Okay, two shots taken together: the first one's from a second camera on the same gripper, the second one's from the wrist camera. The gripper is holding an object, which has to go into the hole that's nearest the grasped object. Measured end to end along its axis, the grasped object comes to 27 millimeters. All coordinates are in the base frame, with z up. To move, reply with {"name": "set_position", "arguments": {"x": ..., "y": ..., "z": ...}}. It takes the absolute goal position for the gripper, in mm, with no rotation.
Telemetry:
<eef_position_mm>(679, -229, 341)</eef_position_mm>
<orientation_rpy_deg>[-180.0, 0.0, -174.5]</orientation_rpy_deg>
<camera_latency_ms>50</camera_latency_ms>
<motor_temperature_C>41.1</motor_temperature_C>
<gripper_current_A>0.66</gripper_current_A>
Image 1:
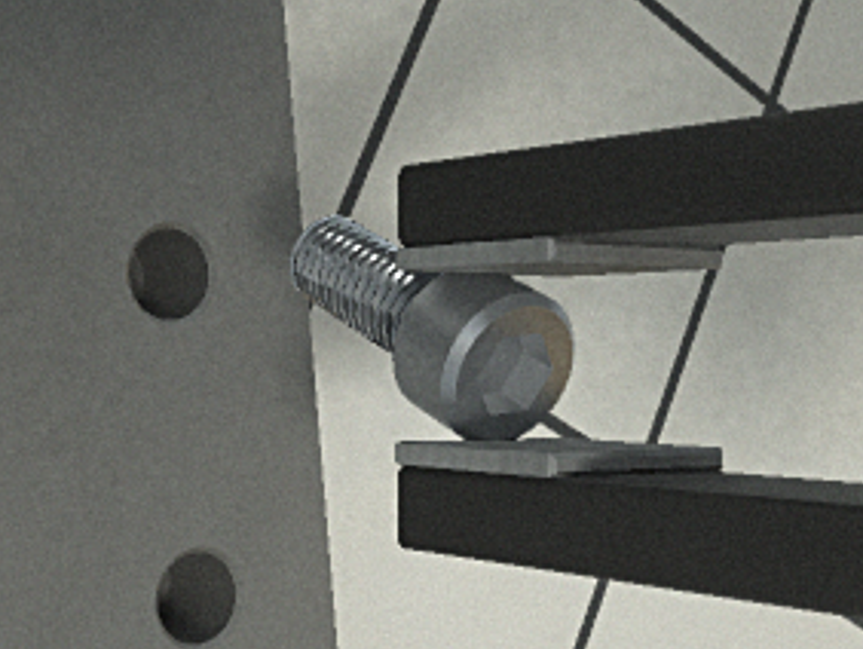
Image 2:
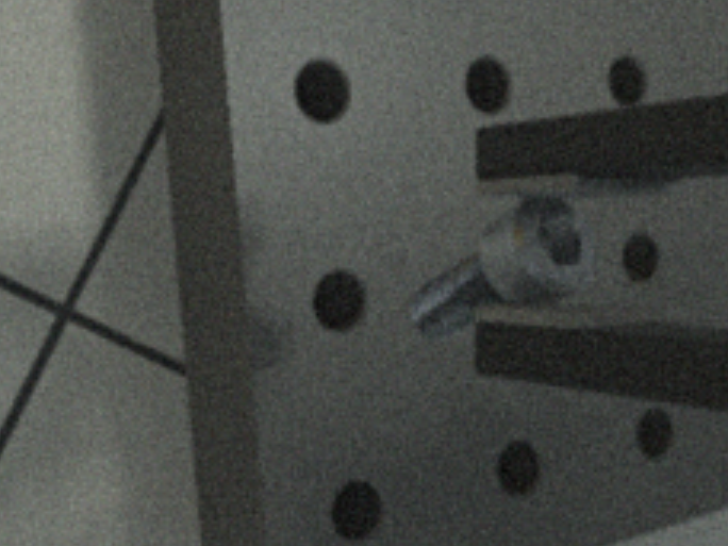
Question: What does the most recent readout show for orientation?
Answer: [-180.0, 0.0, -174.5]

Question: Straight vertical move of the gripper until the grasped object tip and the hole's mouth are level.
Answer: {"name": "set_position", "arguments": {"x": 679, "y": -229, "z": 316}}

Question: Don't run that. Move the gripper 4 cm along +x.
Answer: {"name": "set_position", "arguments": {"x": 719, "y": -229, "z": 341}}
